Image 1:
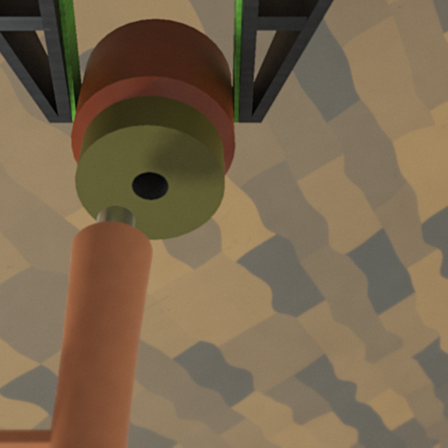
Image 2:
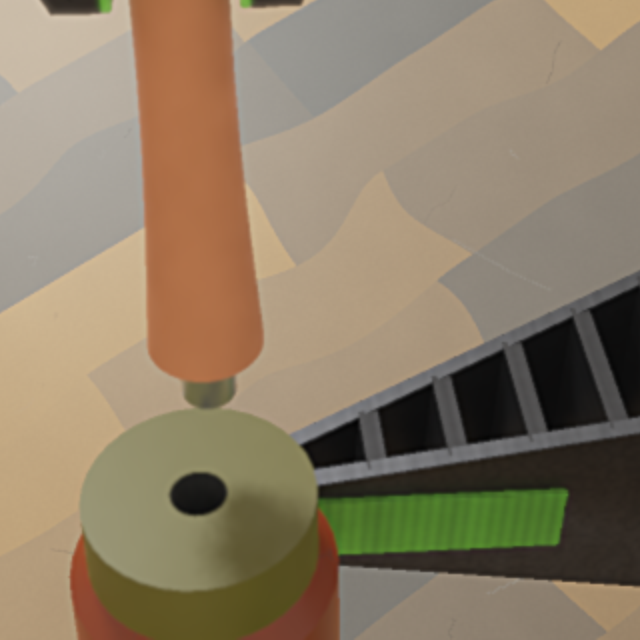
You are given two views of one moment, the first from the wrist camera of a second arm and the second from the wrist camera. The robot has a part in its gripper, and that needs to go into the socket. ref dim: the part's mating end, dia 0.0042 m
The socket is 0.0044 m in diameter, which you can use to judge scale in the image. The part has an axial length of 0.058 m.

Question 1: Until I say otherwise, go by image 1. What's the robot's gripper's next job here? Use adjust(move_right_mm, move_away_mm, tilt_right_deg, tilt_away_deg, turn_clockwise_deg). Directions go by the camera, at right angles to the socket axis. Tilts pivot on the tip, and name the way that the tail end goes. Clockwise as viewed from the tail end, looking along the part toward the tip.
adjust(3.5, 1.0, 0, 0, 0)
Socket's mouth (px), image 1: x=150, y=186
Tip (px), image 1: x=116, y=219
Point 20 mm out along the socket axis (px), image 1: x=139, y=316
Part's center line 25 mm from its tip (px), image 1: x=91, y=418
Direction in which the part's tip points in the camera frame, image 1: [0.00, -0.63, 0.77]
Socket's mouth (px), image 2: x=198, y=493
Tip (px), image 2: x=209, y=389
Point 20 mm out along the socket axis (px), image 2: x=181, y=290
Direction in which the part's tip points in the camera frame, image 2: [0.03, 0.84, 0.54]
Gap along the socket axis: 7 mm
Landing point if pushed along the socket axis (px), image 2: x=214, y=459
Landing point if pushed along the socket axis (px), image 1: x=121, y=177

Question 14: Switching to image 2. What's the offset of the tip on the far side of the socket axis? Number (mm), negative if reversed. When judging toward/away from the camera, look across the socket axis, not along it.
3
